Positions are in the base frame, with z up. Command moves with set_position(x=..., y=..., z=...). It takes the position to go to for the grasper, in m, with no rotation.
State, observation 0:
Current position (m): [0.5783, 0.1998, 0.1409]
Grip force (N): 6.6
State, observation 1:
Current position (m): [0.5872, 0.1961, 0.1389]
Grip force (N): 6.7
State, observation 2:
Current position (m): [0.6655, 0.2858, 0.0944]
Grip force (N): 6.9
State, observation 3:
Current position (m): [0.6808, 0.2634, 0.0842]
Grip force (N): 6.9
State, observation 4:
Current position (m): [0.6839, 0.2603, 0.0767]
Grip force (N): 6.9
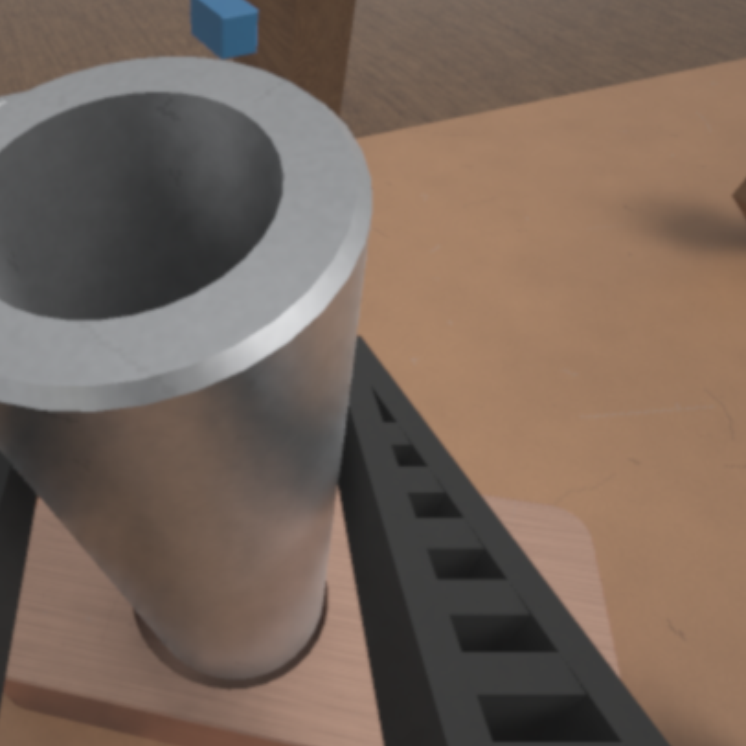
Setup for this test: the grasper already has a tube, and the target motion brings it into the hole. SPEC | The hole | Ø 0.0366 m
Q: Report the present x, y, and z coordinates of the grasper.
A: [0.6839, 0.2603, 0.0767]
